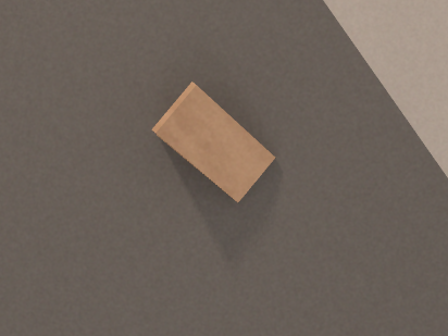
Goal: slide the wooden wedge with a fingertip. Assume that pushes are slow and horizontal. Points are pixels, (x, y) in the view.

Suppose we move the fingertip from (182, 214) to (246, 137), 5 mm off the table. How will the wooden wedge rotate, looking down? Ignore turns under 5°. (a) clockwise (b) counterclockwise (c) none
b
